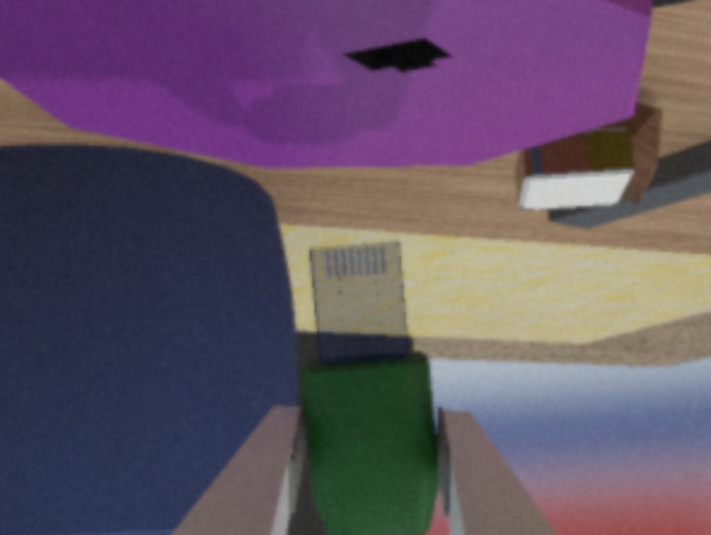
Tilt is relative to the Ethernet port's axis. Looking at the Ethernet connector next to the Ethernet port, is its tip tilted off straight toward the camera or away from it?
Its tip is tilted off toward the camera.

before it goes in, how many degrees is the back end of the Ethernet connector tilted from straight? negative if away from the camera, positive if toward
-11°

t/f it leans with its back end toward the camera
false

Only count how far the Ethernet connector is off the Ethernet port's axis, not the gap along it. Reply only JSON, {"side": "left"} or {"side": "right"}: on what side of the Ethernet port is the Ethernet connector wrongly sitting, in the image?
{"side": "left"}

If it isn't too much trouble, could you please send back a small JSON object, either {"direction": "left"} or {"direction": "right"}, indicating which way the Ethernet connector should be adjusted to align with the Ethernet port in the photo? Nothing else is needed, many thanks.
{"direction": "right"}

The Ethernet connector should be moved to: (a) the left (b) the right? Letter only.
b

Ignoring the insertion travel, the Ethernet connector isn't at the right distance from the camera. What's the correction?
Bring it closer to the camera.

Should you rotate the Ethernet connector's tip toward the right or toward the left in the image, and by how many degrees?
Toward the right, 7°
